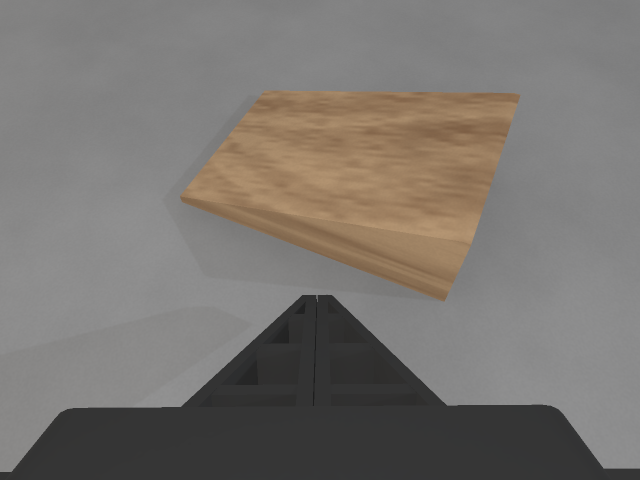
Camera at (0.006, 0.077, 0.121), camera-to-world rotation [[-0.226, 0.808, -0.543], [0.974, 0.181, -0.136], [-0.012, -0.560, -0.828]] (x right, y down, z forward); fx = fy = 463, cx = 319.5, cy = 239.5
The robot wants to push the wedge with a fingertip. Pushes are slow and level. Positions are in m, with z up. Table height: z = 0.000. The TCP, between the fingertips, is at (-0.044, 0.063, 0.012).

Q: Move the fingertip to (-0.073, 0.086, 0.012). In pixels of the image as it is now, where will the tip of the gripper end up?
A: (417, 234)

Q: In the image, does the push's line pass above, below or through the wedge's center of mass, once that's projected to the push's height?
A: Below it

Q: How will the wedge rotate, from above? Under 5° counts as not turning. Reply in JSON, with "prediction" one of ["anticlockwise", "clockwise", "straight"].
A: {"prediction": "anticlockwise"}
